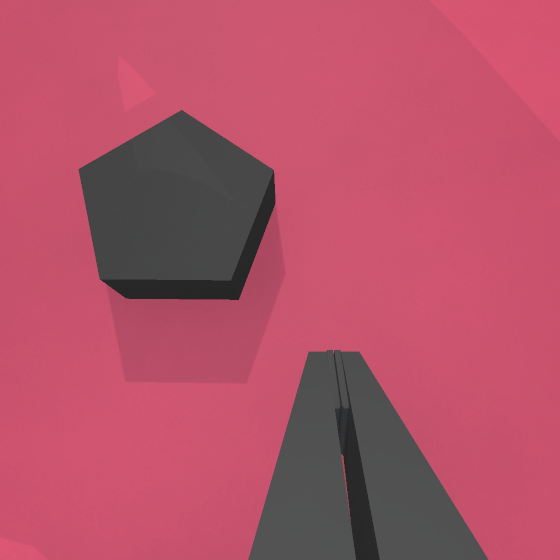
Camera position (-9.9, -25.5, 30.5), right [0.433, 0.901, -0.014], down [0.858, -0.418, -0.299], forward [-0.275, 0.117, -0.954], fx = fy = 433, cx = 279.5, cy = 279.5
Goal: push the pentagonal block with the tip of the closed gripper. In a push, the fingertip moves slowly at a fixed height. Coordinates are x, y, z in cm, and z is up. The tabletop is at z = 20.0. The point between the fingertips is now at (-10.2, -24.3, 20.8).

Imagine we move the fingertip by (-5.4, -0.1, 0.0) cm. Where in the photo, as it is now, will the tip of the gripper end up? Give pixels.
(229, 180)

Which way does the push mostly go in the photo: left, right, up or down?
up

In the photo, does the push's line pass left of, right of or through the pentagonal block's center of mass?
Right of it

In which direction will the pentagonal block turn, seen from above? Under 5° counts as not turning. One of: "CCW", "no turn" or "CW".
CCW
